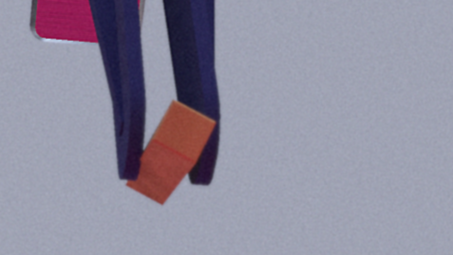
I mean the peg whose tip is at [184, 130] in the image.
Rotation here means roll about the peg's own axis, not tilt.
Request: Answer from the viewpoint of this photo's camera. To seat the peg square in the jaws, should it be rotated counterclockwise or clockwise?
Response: counterclockwise
